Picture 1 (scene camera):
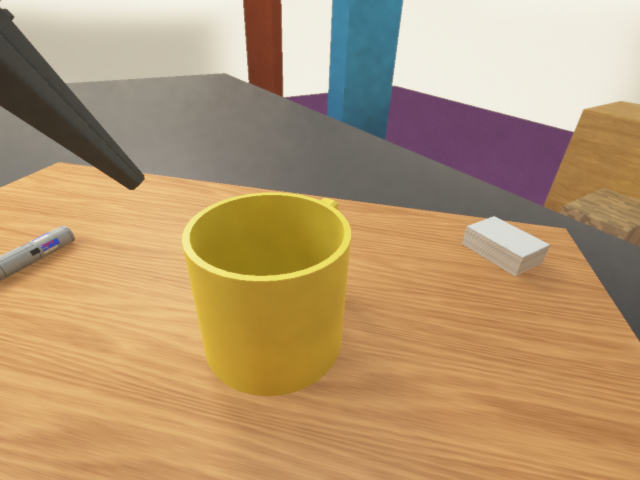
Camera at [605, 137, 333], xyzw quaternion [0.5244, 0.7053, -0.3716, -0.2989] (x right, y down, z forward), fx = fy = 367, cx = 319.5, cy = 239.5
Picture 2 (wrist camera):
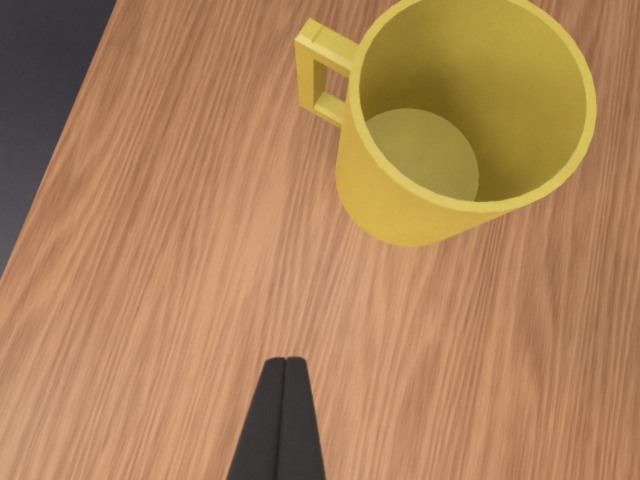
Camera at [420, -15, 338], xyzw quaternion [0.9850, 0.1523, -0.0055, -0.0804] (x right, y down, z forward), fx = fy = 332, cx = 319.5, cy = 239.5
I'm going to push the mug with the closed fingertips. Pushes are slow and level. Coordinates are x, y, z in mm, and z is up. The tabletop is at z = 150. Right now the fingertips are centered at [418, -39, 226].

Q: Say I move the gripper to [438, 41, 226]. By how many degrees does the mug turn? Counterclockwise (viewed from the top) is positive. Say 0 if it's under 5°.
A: 0
